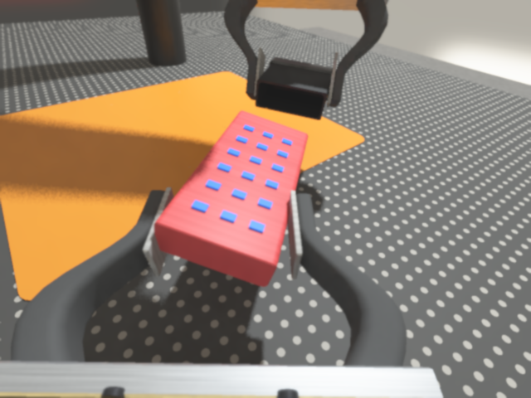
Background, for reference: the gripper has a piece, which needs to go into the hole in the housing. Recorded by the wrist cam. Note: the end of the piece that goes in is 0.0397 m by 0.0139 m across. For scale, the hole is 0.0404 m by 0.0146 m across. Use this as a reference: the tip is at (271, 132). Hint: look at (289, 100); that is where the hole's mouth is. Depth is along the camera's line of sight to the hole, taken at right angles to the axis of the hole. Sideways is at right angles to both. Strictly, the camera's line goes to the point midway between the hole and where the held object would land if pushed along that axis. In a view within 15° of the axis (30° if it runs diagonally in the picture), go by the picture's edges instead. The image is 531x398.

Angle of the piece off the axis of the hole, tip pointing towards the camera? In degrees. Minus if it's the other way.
-3
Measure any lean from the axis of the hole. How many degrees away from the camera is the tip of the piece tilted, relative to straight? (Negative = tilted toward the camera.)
3°
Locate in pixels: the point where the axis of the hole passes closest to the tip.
(277, 122)
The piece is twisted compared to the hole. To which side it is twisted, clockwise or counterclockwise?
Clockwise
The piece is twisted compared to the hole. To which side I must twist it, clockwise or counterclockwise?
Counterclockwise
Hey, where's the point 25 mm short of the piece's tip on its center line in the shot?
(260, 155)
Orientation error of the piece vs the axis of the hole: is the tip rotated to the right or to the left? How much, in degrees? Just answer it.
1° left
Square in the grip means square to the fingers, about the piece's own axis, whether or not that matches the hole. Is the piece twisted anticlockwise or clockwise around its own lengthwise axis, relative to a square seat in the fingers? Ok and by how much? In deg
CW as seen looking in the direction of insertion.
13° clockwise
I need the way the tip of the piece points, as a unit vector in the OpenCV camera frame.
[0.23, -0.64, 0.74]
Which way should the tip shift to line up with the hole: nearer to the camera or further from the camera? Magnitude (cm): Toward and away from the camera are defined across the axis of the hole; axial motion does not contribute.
0.8 cm nearer
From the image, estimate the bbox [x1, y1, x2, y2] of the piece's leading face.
[236, 110, 308, 154]
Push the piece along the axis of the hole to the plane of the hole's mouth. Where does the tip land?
(283, 110)
